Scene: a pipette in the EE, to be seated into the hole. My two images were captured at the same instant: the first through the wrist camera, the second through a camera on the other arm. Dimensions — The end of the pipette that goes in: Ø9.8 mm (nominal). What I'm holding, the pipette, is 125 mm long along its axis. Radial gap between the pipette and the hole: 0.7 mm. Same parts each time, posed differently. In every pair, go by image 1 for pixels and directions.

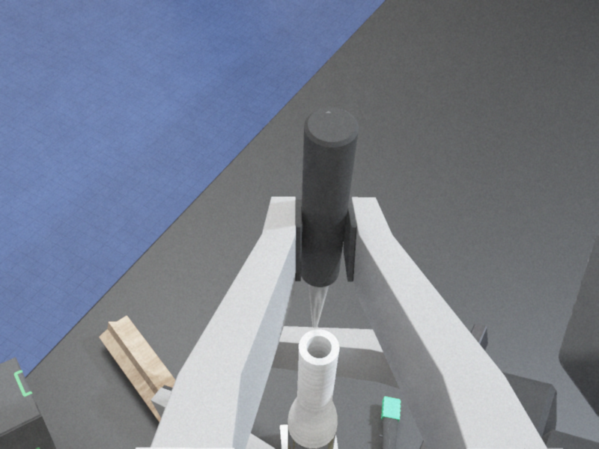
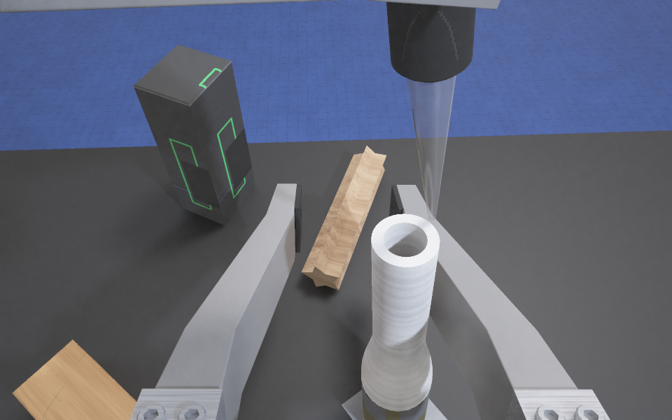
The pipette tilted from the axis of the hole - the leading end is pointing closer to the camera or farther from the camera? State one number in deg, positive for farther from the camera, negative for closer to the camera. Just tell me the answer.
+5.8

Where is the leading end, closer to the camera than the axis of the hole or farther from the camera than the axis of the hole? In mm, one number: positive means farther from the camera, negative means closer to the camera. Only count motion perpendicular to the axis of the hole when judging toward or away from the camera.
+9.4
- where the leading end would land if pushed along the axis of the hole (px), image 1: (314, 327)
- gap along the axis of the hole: 0.7 mm

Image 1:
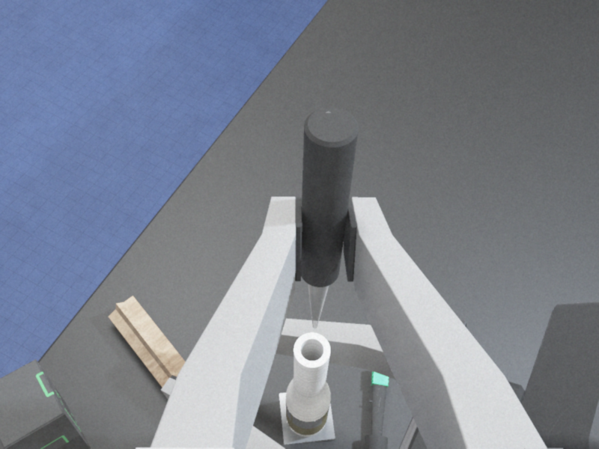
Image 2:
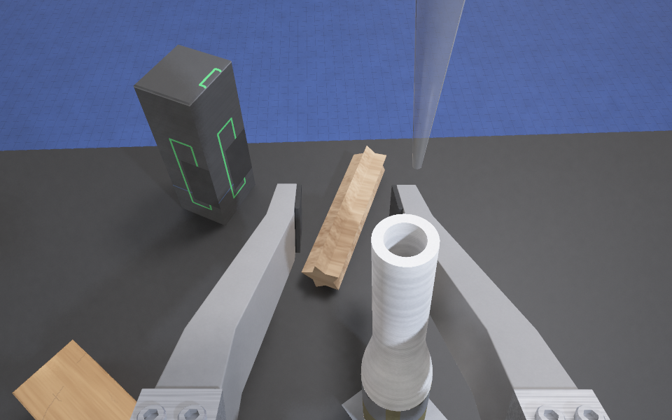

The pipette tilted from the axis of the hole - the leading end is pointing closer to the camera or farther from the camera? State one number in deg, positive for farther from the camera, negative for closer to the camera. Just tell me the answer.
-3.1

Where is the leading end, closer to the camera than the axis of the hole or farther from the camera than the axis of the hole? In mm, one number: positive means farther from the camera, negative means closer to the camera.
+1.5
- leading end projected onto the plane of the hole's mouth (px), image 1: (313, 346)
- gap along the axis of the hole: 24.9 mm
